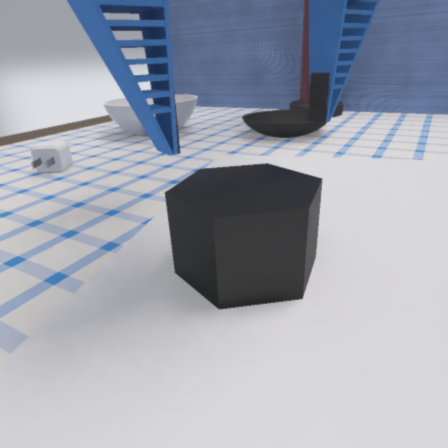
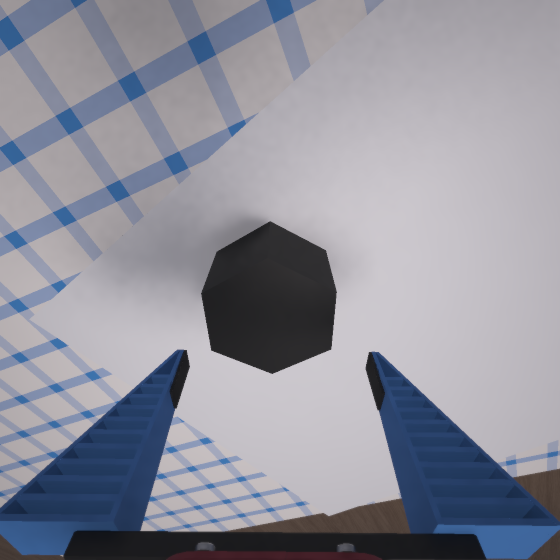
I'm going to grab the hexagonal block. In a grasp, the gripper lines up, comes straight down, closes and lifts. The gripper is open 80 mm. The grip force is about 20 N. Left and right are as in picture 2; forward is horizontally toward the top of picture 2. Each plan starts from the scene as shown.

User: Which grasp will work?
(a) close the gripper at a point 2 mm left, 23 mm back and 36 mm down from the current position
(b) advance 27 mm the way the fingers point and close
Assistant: (b)

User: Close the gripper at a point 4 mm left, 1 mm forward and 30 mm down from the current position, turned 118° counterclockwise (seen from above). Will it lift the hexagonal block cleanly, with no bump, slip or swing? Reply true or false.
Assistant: true

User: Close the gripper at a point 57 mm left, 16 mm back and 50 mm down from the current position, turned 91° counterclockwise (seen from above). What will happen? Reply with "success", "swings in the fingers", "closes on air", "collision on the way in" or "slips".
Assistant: closes on air

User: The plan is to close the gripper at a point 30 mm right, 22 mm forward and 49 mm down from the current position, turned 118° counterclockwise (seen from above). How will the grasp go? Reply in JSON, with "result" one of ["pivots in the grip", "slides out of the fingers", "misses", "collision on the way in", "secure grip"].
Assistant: {"result": "slides out of the fingers"}

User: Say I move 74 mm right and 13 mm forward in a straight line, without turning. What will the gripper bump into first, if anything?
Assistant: Nothing

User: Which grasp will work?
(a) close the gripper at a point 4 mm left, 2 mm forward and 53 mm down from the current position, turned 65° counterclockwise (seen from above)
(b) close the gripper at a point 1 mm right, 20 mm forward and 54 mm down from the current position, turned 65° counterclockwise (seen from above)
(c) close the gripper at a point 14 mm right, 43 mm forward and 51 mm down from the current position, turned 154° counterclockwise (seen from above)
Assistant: (a)

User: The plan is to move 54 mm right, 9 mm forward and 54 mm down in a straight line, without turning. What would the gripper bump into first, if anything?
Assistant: The hexagonal block

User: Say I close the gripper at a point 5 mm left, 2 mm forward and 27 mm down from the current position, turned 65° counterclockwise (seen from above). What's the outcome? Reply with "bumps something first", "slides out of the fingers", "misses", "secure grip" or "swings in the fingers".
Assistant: secure grip

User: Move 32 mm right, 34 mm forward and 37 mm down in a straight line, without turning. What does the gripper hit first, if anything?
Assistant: The hexagonal block

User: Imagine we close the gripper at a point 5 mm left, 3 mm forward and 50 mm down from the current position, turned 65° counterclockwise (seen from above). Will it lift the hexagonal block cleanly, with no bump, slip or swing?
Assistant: Yes

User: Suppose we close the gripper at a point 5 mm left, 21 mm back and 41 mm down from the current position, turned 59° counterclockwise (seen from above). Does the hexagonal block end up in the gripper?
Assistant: No.
